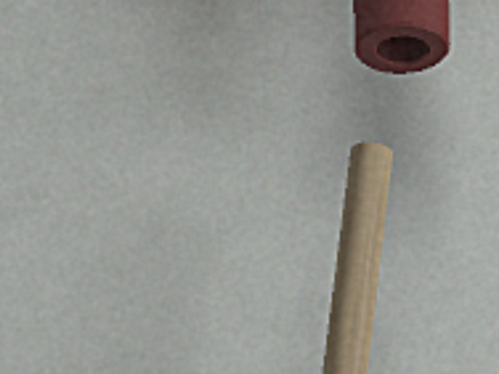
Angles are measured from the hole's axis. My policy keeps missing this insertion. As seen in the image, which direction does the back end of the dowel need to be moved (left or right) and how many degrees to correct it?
Right, 7 degrees
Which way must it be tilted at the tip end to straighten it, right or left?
left
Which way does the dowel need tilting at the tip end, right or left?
Left
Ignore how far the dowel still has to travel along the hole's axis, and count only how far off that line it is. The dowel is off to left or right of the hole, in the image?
Left
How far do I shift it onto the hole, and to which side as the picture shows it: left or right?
4 mm to the right
